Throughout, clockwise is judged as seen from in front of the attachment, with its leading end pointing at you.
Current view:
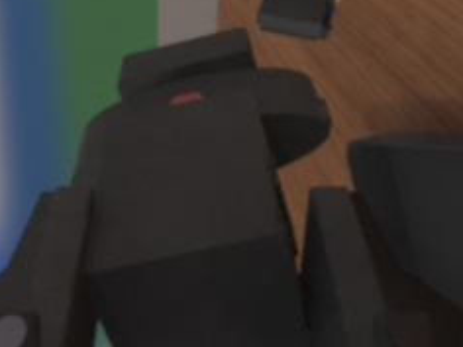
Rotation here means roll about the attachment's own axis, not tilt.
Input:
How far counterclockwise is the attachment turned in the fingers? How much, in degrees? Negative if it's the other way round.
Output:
-16

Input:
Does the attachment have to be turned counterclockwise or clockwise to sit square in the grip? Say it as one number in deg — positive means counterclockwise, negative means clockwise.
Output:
16

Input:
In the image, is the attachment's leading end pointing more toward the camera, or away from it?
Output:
Away
